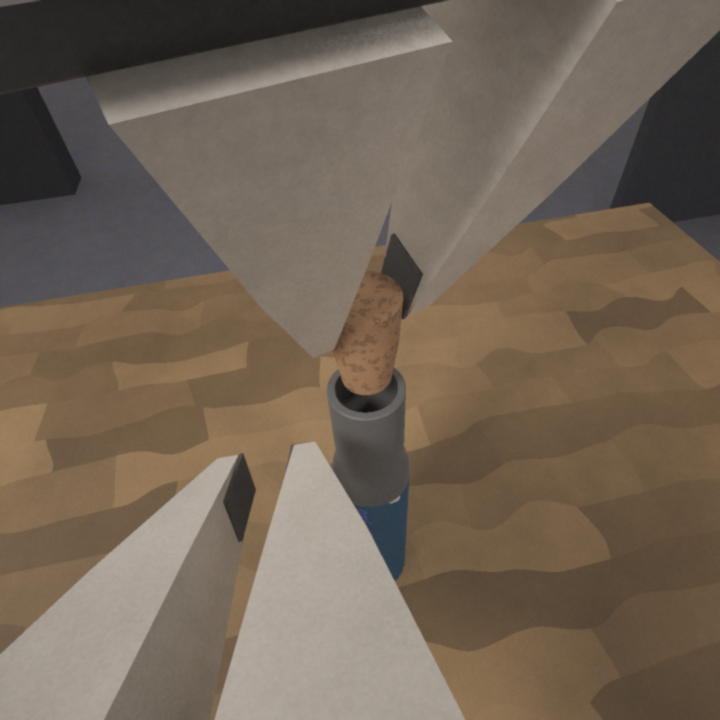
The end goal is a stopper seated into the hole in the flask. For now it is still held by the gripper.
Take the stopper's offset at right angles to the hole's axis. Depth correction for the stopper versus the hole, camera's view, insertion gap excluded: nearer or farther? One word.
nearer
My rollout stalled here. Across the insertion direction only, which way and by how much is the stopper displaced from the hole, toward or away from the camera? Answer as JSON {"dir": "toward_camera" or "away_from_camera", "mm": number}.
{"dir": "away_from_camera", "mm": 1.1}
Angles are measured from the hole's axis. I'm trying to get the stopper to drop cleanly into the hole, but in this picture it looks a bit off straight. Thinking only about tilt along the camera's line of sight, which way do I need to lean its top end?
Away from the camera
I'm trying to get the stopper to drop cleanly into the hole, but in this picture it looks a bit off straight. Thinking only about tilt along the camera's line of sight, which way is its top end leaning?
Toward the camera
